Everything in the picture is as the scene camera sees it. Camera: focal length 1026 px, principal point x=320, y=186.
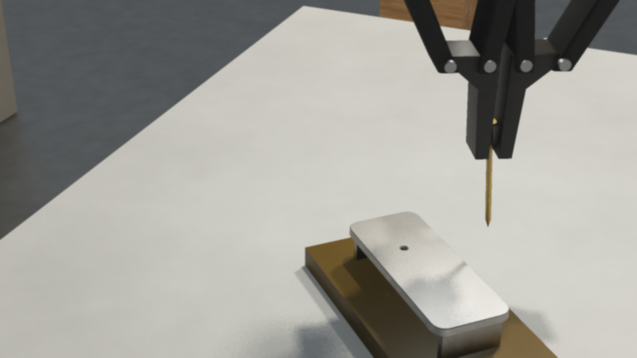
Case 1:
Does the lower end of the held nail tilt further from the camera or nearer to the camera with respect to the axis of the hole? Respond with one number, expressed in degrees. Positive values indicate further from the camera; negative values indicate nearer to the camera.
+1

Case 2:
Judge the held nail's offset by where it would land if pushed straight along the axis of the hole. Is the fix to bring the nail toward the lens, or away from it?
Toward the lens, 9.6 mm.

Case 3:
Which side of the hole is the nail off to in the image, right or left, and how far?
Right, 34.1 mm

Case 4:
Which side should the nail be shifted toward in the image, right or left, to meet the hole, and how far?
Left, 34.1 mm

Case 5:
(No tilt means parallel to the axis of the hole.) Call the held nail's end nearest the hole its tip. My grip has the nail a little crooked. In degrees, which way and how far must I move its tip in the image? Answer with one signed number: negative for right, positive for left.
4°
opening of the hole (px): x=404, y=248
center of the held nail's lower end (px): x=487, y=226
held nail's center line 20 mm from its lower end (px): x=488, y=185
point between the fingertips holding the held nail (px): x=488, y=149
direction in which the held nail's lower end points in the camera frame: [0.06, 0.87, 0.49]
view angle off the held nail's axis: 58°
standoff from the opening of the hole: 8.1 mm
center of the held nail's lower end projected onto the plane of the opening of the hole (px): x=486, y=243
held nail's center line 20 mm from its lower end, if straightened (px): x=492, y=185
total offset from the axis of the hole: 35.4 mm
